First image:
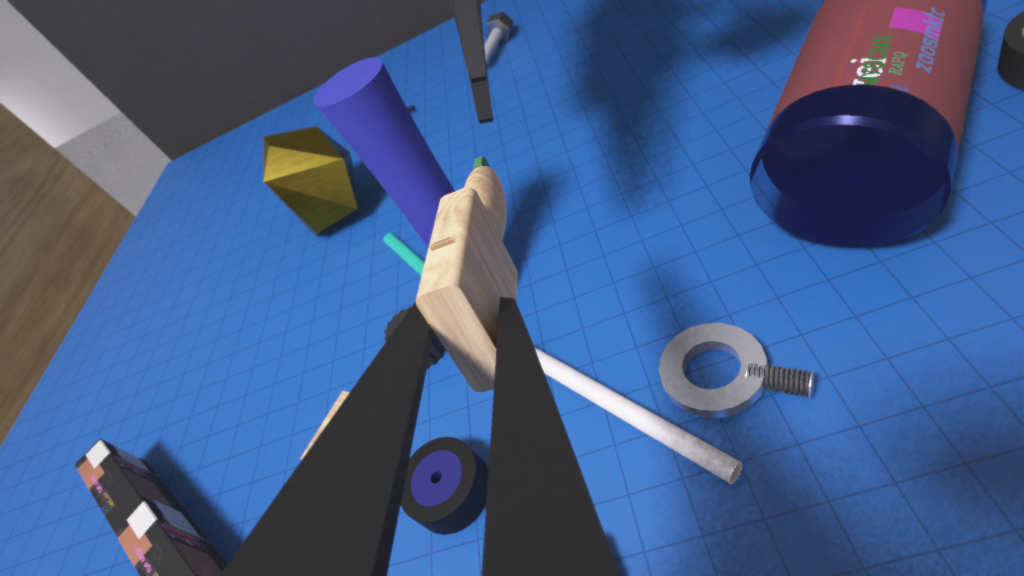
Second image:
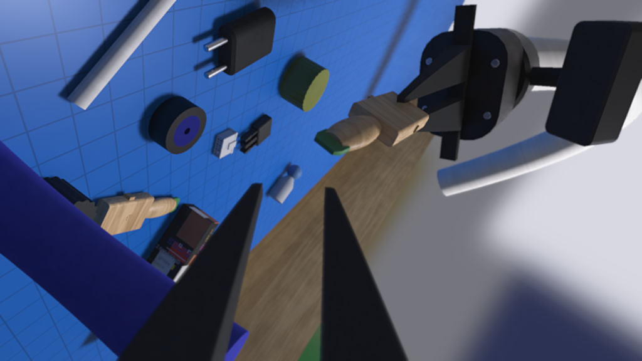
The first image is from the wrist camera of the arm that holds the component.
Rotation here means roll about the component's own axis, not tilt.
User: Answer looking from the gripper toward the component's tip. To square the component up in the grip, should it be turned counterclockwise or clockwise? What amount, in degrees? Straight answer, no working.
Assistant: 26.7° clockwise
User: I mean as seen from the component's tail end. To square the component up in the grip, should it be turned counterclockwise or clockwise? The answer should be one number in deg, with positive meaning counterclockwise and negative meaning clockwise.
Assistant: -26.7
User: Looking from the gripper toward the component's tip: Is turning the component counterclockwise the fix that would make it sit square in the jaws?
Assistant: no
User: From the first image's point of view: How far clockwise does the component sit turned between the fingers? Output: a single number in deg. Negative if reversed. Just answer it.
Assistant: -26.7
